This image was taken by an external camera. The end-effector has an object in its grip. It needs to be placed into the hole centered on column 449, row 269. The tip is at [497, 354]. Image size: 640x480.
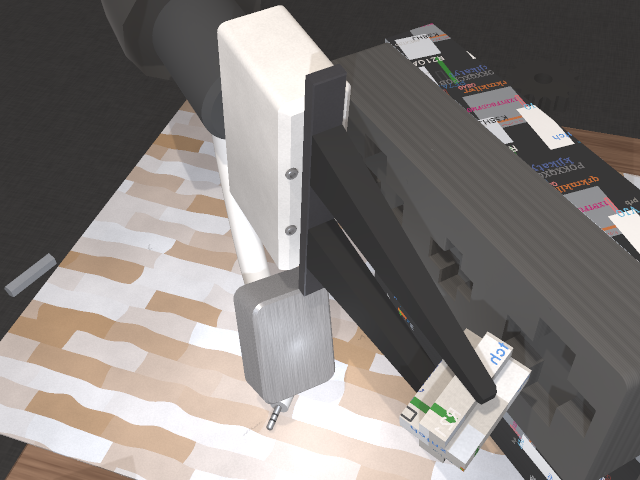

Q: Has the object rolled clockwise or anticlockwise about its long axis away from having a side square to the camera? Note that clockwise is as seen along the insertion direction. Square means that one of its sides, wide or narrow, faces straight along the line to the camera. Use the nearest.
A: Anticlockwise
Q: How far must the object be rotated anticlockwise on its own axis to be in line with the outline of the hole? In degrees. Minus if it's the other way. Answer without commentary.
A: 7
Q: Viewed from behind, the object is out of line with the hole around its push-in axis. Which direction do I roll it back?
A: Counterclockwise
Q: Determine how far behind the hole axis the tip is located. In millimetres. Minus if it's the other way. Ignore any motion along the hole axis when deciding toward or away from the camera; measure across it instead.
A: -21.8
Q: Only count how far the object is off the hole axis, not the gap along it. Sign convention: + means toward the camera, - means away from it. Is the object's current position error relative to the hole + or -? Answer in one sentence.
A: The error is +.
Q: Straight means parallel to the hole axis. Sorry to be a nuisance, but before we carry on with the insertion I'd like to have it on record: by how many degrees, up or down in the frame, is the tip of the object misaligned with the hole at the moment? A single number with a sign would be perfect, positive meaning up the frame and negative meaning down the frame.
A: +24°
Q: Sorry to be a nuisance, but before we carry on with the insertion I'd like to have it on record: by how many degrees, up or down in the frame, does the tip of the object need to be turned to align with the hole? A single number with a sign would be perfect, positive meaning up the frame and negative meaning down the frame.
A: -24°
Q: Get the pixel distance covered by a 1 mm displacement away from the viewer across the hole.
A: 1.2
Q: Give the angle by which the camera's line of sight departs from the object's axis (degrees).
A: 69
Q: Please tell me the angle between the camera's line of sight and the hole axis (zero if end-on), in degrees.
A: 64
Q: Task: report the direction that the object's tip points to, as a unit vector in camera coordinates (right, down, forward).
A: [0.63, -0.70, 0.34]
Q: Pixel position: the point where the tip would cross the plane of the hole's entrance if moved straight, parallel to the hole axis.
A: [519, 343]
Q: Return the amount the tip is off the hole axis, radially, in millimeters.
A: 40.3
